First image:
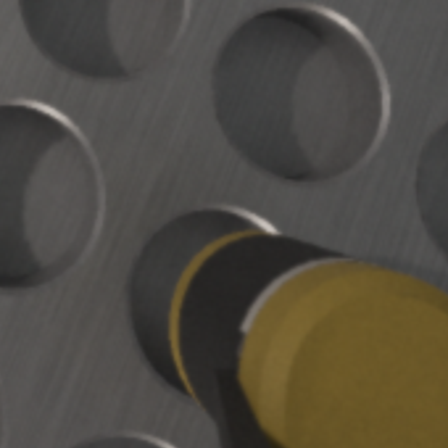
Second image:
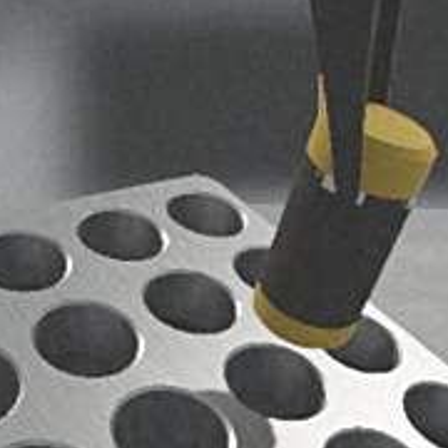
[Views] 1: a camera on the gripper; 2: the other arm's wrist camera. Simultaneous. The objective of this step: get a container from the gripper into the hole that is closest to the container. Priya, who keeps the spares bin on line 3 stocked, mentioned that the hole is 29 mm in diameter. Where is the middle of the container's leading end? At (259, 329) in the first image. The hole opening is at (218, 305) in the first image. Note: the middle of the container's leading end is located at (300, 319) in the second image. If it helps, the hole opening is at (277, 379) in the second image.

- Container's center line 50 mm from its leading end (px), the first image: (378, 407)
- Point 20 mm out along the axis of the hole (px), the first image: (248, 324)
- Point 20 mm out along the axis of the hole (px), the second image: (300, 324)
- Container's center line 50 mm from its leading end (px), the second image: (373, 145)
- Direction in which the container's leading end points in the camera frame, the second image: [-0.34, 0.74, 0.57]
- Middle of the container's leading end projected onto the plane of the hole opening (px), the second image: (275, 381)
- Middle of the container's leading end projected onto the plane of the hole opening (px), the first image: (225, 307)
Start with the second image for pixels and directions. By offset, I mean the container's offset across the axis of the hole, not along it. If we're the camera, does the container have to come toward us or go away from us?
away from us
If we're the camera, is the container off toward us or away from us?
toward us
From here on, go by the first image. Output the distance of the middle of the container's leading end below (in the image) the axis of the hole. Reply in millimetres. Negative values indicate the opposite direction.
0
